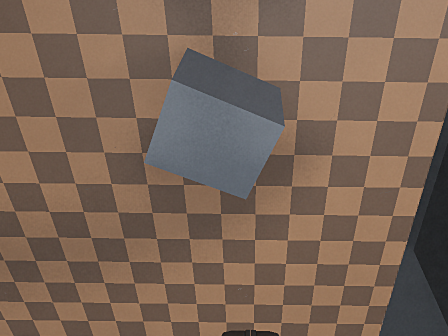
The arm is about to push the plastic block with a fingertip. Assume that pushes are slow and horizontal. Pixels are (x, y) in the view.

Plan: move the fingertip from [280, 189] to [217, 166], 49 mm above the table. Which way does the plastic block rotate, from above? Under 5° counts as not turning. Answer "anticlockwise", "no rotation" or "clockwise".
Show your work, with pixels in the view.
In the view, it goes mostly left.
The center of mass is at [216, 123]. Projected to the push's height, it's at [213, 139].
The push's line passes below the center of mass.
Pushing left, below the center of mass, turns it clockwise.
Answer: clockwise
